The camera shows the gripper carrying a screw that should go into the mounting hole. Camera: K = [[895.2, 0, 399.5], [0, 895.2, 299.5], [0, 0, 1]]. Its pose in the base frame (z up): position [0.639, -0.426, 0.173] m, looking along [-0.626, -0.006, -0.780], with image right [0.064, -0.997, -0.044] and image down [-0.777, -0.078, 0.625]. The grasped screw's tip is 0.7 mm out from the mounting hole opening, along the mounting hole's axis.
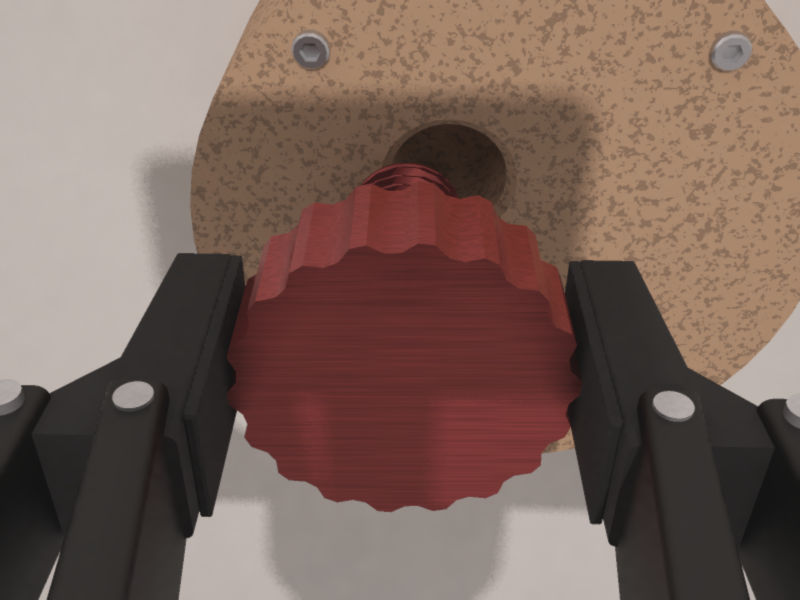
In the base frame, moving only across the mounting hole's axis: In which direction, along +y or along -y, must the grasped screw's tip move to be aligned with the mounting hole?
-y

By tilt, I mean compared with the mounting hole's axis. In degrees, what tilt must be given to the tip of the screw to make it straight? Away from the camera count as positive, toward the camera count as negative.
-3°

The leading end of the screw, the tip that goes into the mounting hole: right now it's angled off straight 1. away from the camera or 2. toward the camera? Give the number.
1

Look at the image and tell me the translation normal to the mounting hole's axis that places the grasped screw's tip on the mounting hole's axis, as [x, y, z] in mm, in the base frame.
[6.0, -7.0, 0.0]

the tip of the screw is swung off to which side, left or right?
left

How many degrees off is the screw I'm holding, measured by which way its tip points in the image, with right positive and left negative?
-2°

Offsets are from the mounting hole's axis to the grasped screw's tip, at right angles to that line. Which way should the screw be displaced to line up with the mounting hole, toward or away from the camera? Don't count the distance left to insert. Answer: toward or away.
toward

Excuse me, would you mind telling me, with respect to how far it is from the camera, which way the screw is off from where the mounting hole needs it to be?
Too far from the camera

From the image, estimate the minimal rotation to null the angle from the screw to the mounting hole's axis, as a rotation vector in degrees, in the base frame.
[-2, -3, 0]

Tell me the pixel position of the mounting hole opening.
(448, 181)

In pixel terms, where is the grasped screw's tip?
(406, 209)

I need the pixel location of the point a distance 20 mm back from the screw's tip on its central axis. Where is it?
(405, 271)

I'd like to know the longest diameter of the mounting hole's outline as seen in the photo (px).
117

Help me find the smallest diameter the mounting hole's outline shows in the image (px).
100

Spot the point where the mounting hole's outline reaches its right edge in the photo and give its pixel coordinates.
(506, 183)

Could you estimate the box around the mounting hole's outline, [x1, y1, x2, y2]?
[390, 129, 507, 229]

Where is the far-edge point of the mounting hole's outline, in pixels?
(445, 229)

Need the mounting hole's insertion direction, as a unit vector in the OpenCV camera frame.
[0.04, -0.62, 0.78]

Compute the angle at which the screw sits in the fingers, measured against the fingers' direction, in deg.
0

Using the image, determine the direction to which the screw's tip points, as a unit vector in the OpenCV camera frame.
[0.01, -0.59, 0.81]

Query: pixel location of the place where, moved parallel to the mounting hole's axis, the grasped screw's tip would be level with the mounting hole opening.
(406, 207)

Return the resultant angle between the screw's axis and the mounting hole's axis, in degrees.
3
